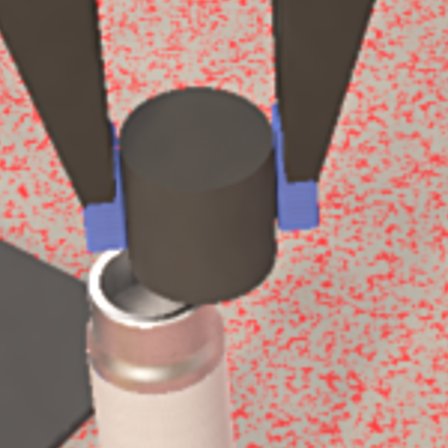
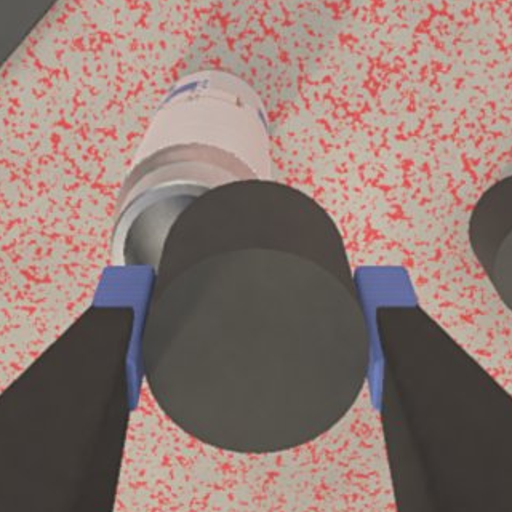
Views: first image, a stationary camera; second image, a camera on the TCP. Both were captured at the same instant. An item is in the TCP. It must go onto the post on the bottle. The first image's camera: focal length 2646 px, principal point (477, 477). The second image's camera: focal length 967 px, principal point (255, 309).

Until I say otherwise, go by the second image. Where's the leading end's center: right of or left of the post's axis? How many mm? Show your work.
Leading end at (253, 269), post at (186, 255)
Gap along the axis ≈ 5.8 mm
Pushed straight on, it lands at (254, 256)
Its miss has a component of 67.4 px right
Scale that way ≈ 6.05 px/mm
Offset = 67.4 / 6.05 = 11.1 mm
Answer: right, 11.1 mm

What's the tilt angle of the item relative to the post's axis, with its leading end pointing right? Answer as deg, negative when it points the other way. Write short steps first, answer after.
Leading end at (253, 269)
30 mm back along its center line: (255, 352)
If it were straight, that would be at (252, 350)
The difference has a component of 3.2 px right
At about 7.59 px/mm, that's 3.2 / 7.59 = 0.4 mm
Its tail end leans asin(0.4 / 30) = 1° that way, so its leading end points left
Answer: -1

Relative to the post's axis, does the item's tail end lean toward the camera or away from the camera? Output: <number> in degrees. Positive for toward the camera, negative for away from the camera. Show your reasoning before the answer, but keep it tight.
If it were straight, the item would be seen about 21° from end-on
It's seen about 21° from end-on
Its tail end leans 21 - 21 = 0°
Answer: 0
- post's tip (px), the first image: (149, 279)
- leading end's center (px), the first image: (203, 253)
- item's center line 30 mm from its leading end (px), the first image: (196, 142)
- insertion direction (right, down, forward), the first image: [-0.02, 0.65, 0.76]
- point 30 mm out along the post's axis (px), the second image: (171, 331)
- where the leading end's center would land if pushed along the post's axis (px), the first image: (204, 273)

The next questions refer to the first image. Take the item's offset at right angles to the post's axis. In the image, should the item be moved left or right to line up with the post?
Left

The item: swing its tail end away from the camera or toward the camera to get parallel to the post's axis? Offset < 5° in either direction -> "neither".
neither
